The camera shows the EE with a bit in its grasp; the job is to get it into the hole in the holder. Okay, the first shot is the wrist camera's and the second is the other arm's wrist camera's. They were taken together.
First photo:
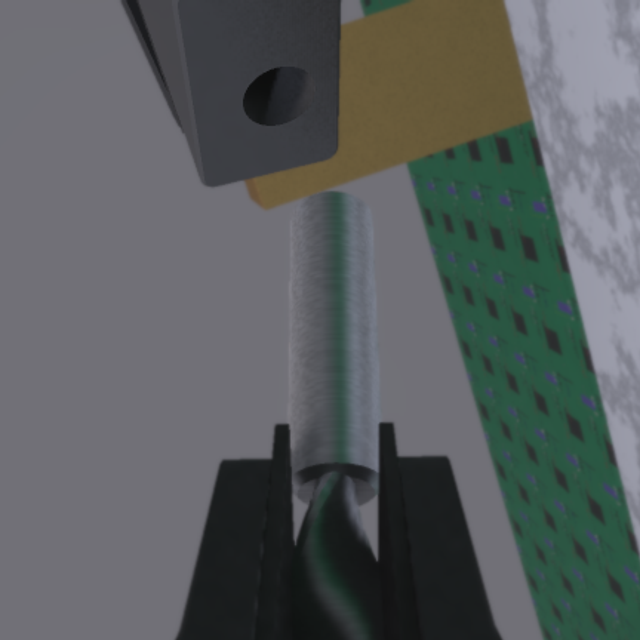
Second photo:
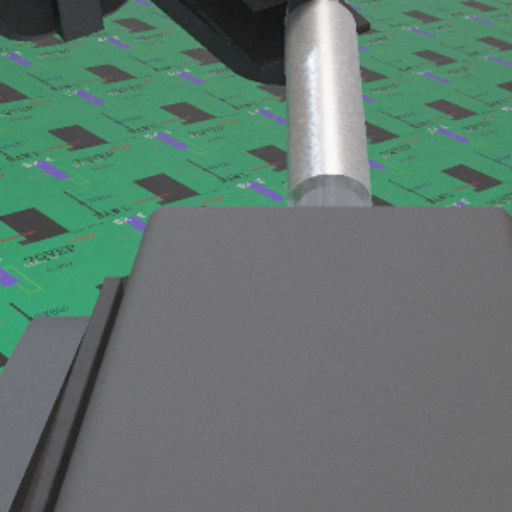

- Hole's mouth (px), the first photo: (279,97)
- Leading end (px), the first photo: (331,213)
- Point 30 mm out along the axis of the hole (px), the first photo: (349,264)
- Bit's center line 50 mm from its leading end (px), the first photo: (337,599)
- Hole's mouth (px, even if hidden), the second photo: (353,316)
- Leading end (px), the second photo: (330,211)
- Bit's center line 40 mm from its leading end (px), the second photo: (320,20)
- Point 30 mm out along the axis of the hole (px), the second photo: (349,190)
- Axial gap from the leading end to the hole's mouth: 23.6 mm
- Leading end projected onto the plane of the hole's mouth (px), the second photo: (330,314)
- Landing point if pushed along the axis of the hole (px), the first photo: (277,84)
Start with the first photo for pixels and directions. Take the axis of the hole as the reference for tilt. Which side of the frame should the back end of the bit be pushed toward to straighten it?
Right
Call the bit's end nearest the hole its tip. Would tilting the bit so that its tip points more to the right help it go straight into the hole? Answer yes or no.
no
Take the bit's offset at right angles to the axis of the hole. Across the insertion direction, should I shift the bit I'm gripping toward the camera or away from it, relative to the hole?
I should shift it away from the camera.
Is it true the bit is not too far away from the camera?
Yes
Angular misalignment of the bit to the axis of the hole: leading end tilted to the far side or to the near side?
Far side
